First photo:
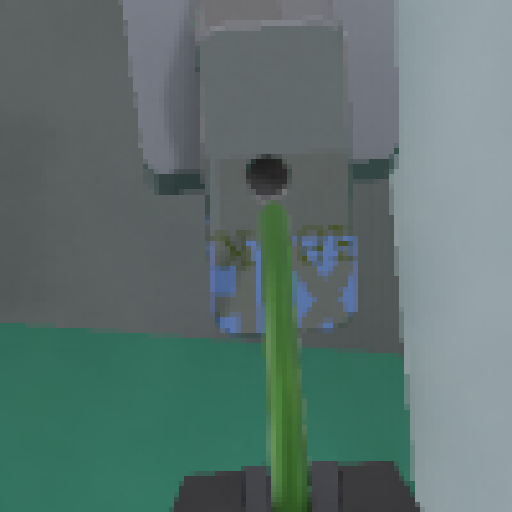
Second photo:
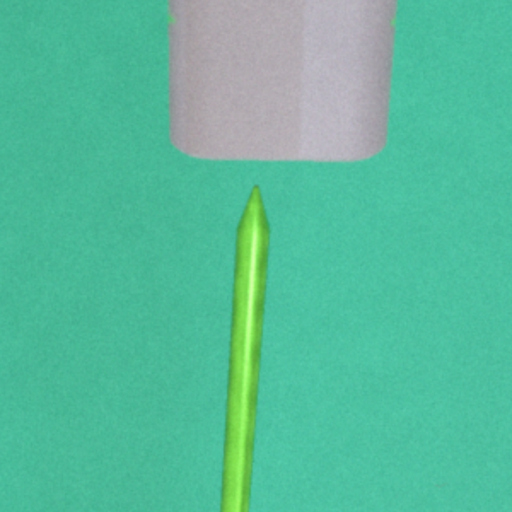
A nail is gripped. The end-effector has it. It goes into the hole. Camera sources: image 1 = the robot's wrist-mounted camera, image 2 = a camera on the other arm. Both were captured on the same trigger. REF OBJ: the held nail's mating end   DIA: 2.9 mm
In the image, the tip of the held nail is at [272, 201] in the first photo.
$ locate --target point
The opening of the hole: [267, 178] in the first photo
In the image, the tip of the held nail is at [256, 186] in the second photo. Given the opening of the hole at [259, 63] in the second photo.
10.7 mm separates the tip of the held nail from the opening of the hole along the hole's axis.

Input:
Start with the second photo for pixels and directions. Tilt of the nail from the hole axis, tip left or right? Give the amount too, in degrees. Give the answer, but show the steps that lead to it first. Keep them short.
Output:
Tip at [256, 186]
30 mm back along its center line: [238, 450]
If it were straight, that would be at [249, 462]
The difference has a component of 11.3 px left
At about 10.59 px/mm, that's 11.3 / 10.59 = 1.1 mm
Its tail end leans asin(1.1 / 30) = 2° that way, so its tip points right
Answer: right, 2°
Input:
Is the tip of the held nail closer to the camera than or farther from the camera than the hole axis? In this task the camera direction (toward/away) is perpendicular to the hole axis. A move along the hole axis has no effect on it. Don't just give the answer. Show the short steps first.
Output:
The second photo: tip at [256, 186], hole at [259, 63]
The first photo: tip at [272, 201], hole at [267, 178]
Let g be the gap along the axis, d the offset away from the second photo's camera, and s the offset to the right in the second photo
s ≈ 0.0 mm
In the second photo it looks 10.2 mm out along the axis: 0.91 g - 0.42 d = 10.2
In the first photo it looks 2.3 mm out along the axis: 0.33 g + 0.94 d + 0.08 s = 2.3
Solving: g = 10.6 mm, d = -1.3 mm
Answer: closer
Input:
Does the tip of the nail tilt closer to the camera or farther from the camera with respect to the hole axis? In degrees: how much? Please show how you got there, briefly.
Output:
Tip at [256, 186]
30 mm back along its center line: [238, 450]
If it were straight, that would be at [249, 462]
The difference has a component of 11.3 px farther from the camera
At about 7.28 px/mm, that's 11.3 / 7.28 = 1.6 mm
Its tail end leans asin(1.6 / 30) = 3° that way, so its tip points closer to the camera
Answer: closer, 3°
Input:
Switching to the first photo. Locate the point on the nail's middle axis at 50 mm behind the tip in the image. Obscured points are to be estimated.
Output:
[289, 460]
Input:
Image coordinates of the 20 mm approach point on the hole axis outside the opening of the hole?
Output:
[279, 247]
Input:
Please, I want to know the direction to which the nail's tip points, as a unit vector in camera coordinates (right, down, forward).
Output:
[-0.07, -0.41, 0.91]
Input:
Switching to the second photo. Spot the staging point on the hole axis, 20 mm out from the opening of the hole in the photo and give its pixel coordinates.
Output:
[254, 271]
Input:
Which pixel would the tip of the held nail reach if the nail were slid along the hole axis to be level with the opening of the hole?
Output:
[259, 70]
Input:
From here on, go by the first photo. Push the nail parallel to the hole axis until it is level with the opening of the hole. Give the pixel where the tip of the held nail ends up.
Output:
[266, 166]
